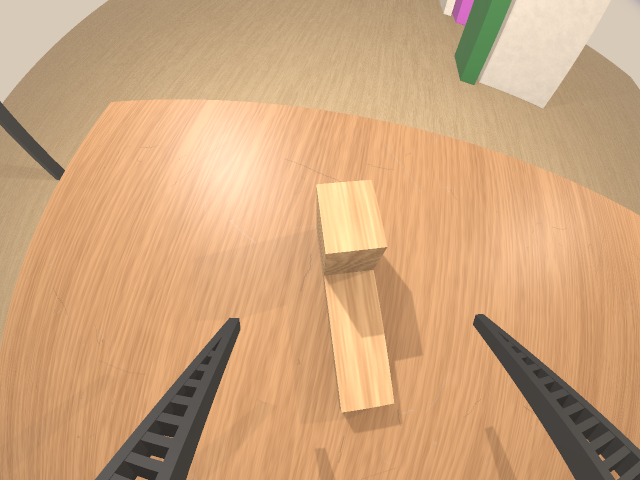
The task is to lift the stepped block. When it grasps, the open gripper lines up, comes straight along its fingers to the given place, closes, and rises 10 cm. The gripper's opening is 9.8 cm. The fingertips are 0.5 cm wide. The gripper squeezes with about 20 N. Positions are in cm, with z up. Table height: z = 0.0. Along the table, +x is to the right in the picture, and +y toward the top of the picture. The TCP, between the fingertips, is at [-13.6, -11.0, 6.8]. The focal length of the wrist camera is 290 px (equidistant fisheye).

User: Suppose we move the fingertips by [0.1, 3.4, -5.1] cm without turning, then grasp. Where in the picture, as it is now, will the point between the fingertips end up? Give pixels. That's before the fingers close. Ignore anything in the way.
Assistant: [349, 277]

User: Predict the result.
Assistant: It's held firmly, and lifts cleanly.

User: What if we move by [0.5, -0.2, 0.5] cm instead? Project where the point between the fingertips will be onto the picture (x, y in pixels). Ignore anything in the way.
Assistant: [379, 328]

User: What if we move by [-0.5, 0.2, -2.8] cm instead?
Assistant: [344, 327]

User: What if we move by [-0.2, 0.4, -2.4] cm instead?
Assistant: [351, 323]

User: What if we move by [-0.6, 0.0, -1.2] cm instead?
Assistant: [346, 329]

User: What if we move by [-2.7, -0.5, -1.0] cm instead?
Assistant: [296, 341]

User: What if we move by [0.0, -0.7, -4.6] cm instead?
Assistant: [351, 346]
